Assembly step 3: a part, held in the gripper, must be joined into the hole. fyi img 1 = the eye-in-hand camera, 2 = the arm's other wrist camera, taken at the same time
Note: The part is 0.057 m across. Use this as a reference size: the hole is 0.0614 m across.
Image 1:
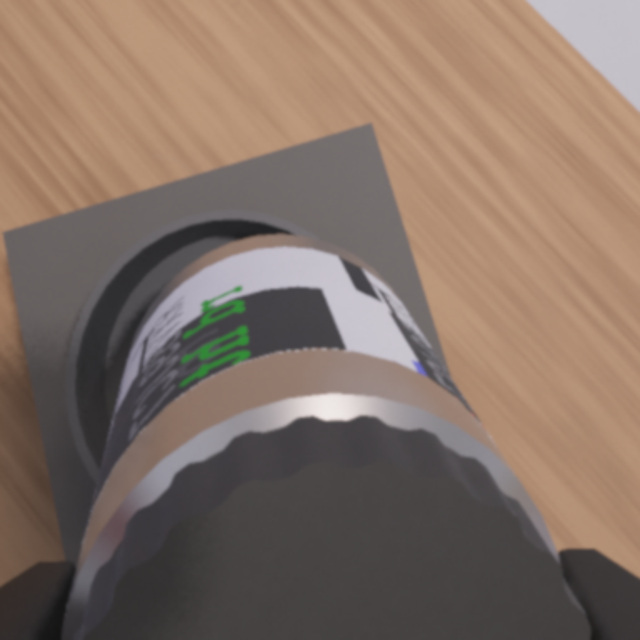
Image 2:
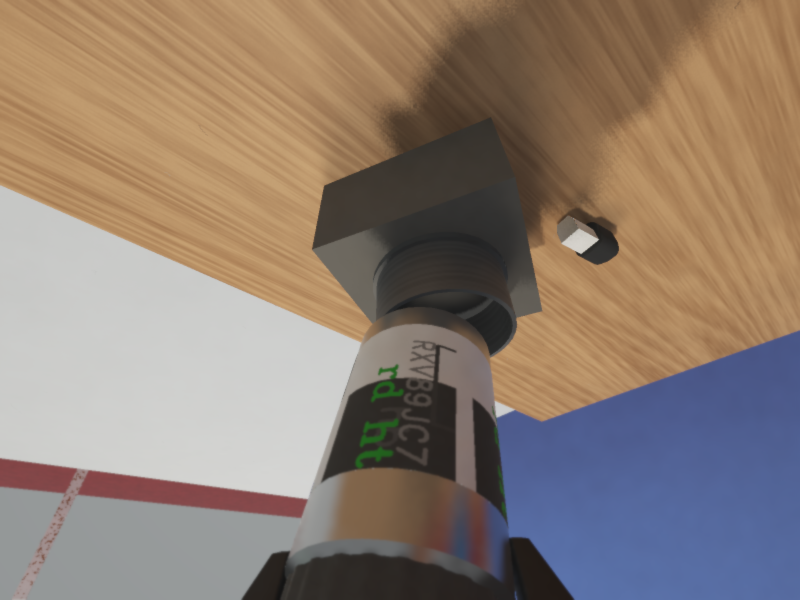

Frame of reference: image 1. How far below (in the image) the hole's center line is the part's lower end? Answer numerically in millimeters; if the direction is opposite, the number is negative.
1.4

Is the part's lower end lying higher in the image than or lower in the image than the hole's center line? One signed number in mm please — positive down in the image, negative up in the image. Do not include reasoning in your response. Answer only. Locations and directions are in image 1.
1.4

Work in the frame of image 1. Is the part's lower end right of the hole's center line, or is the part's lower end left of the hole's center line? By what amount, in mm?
10.9 mm right

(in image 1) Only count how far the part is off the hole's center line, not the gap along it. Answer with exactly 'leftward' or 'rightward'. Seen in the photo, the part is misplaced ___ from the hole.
rightward

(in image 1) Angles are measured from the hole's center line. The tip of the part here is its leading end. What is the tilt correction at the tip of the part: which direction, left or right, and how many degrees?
Right, 7°

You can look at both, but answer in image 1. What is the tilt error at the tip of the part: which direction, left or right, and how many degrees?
Left, 7°

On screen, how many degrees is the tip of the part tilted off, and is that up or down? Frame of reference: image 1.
18°, up

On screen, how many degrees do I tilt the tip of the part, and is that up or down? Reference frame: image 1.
18°, down
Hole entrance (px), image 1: [225, 369]
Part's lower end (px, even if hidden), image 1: [274, 378]
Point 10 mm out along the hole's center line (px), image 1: [220, 370]
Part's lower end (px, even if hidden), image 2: [423, 357]
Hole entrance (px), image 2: [445, 335]
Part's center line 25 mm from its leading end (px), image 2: [419, 400]
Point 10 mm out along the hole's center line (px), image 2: [447, 353]
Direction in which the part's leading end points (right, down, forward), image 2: [0.13, -0.54, 0.83]
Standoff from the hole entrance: 11.9 mm
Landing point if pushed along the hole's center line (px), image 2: [422, 335]
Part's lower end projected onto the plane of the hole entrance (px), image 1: [278, 377]

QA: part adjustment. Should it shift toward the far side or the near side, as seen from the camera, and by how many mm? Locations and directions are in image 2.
Far side, 1.7 mm

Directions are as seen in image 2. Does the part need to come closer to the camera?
No.
